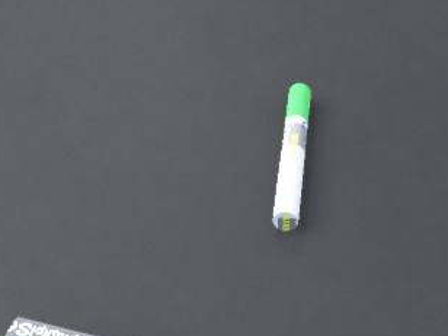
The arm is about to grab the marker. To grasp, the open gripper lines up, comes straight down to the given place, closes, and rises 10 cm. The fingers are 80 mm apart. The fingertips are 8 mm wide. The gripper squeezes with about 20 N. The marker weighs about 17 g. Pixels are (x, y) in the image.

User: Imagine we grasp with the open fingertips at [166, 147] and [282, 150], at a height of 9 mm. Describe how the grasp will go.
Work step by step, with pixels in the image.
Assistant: Way in: a finger hits the marker at [289, 146].
Answer: A finger hits the marker on the way in.
